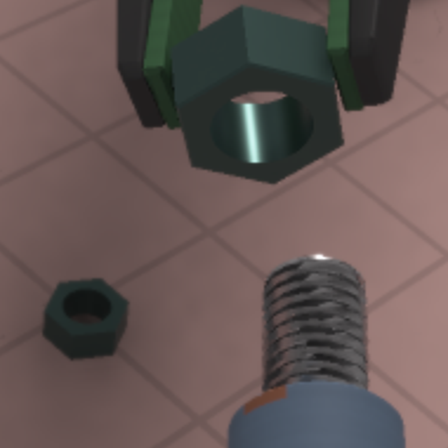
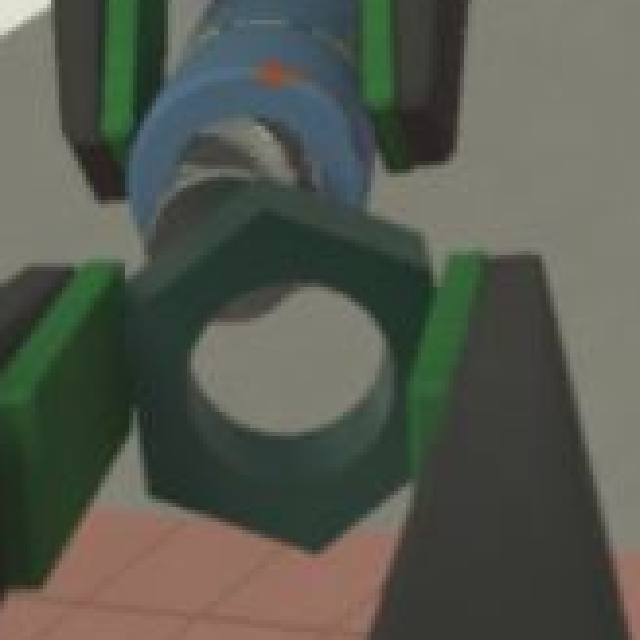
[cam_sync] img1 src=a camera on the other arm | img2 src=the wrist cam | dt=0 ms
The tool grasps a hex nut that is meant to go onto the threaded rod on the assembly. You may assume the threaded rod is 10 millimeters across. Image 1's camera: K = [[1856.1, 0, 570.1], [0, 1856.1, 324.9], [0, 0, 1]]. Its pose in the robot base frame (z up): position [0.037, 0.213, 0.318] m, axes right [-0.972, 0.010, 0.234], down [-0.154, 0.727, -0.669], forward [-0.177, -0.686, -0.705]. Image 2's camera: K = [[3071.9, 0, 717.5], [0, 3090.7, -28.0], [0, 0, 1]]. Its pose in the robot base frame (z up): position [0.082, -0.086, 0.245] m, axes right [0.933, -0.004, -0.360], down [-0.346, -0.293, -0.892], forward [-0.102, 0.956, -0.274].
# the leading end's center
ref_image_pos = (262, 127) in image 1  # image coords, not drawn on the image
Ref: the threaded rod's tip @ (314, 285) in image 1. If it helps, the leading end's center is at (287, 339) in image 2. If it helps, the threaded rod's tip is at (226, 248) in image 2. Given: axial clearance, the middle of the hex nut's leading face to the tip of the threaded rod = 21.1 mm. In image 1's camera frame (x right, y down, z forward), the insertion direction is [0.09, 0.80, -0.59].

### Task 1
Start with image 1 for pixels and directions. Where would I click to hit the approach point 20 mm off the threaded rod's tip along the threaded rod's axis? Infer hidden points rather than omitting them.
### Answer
(312, 130)

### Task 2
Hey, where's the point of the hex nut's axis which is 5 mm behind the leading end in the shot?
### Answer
(258, 92)

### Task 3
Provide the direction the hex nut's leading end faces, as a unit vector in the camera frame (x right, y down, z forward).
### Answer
[0.19, 0.79, -0.58]

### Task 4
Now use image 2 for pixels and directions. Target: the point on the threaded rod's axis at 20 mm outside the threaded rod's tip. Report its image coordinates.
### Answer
(193, 341)

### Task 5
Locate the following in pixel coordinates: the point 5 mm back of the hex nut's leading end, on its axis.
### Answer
(289, 364)

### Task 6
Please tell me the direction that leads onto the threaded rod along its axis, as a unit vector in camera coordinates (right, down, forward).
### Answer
[-0.07, -0.16, 0.98]

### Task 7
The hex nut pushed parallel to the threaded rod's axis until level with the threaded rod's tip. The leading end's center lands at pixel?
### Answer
(311, 241)

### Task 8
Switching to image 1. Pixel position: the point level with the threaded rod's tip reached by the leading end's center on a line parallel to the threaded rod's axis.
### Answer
(261, 291)

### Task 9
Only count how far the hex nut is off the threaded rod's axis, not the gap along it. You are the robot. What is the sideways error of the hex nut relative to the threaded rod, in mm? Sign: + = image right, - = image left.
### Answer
-5.1 mm

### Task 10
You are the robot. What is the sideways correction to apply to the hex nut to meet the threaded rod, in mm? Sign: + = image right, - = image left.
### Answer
+5.1 mm

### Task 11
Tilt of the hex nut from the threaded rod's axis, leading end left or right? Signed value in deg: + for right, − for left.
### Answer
5.3

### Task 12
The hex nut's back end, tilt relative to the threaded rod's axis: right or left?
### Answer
Left

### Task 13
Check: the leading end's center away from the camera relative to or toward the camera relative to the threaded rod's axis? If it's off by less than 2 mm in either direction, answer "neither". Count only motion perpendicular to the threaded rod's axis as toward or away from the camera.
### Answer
neither

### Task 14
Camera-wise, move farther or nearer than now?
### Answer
Nearer
